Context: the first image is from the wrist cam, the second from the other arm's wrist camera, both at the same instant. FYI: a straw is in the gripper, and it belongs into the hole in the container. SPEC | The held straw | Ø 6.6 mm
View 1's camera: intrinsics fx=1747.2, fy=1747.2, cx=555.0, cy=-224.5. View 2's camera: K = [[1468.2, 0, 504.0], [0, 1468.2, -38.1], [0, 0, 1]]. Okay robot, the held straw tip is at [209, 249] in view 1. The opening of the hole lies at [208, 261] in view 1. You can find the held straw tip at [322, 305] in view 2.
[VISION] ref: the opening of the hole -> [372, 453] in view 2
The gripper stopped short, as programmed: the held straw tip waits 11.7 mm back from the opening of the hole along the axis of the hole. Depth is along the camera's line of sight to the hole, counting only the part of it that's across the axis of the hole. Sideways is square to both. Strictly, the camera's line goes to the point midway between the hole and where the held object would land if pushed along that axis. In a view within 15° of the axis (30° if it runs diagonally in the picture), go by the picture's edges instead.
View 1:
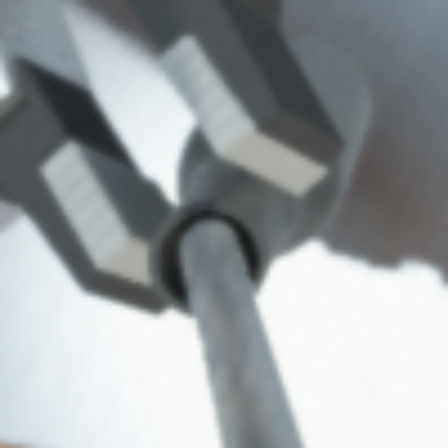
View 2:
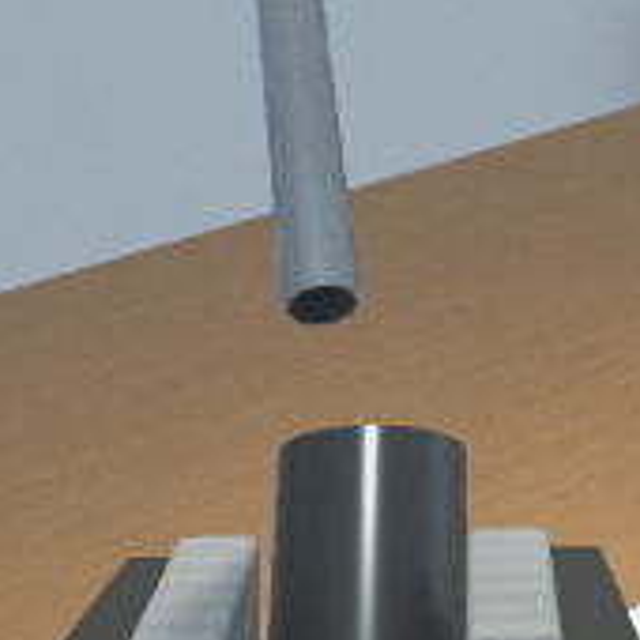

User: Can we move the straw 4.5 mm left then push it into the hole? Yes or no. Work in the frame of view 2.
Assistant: No. That move goes the wrong way. Swing the straw's back end 7.7° right and 10.4° towards the camera, pivoting on its tip. Move the straw 4.5 mm right. Then guide it straight in.
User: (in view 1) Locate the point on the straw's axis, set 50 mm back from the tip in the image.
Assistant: [250, 400]
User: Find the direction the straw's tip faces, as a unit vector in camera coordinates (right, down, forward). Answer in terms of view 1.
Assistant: [-0.26, 0.00, 0.96]
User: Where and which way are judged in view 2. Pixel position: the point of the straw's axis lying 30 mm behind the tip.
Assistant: [293, 37]
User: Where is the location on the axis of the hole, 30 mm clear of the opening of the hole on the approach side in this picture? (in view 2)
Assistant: [380, 120]
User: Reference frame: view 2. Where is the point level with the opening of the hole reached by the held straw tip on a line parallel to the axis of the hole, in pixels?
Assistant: [315, 447]
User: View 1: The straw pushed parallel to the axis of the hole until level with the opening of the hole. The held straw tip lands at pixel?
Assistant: [224, 225]
